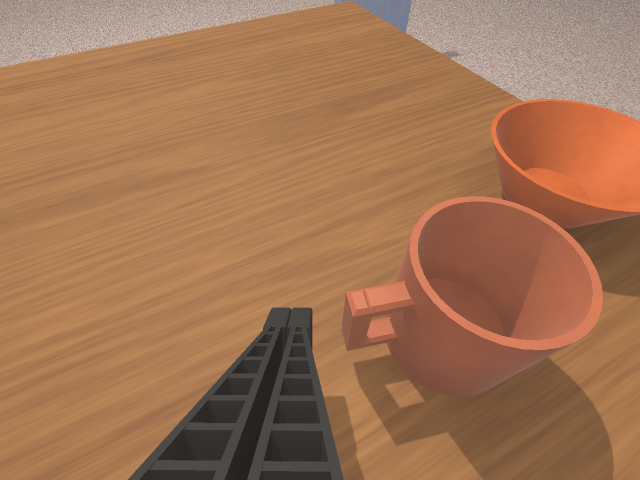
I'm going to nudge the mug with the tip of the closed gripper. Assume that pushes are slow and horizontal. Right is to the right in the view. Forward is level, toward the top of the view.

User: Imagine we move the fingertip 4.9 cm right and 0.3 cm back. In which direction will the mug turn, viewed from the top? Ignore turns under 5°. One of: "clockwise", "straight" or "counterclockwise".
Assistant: counterclockwise
